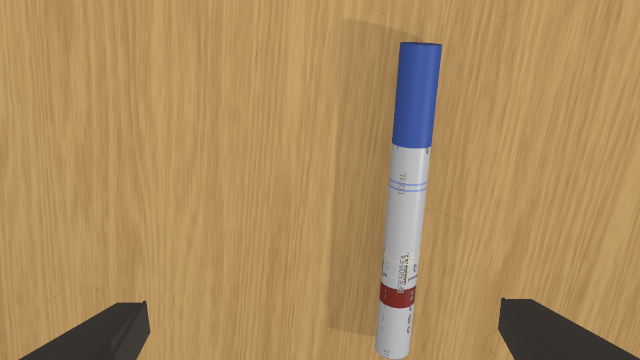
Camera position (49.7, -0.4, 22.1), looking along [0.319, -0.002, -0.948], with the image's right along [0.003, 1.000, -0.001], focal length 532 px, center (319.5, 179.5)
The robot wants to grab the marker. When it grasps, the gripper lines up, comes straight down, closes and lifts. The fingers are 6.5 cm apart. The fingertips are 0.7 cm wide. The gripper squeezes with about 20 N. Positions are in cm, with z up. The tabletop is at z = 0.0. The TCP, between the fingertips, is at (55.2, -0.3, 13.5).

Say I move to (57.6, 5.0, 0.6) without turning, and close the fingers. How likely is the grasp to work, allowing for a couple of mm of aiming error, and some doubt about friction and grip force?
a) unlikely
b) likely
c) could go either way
b

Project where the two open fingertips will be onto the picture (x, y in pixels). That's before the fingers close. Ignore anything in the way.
(370, 195) and (521, 194)
